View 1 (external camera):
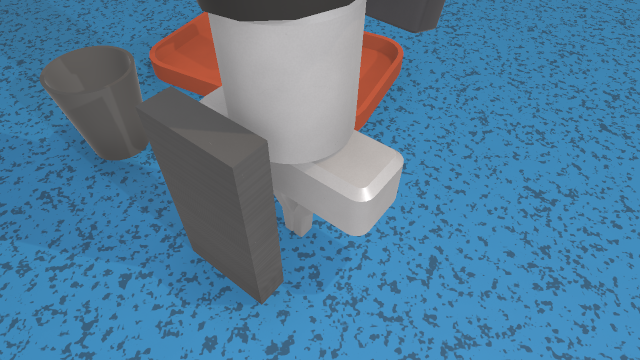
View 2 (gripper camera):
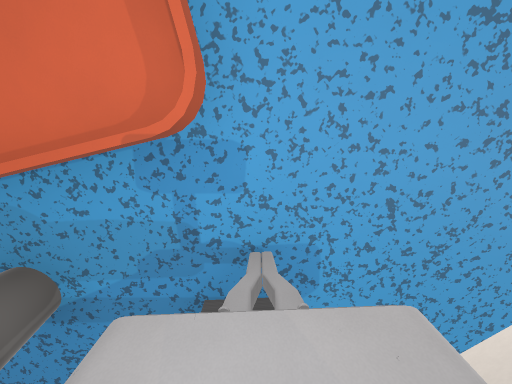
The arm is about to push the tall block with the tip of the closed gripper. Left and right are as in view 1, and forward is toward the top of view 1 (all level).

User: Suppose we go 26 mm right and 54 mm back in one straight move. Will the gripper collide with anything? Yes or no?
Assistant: Yes
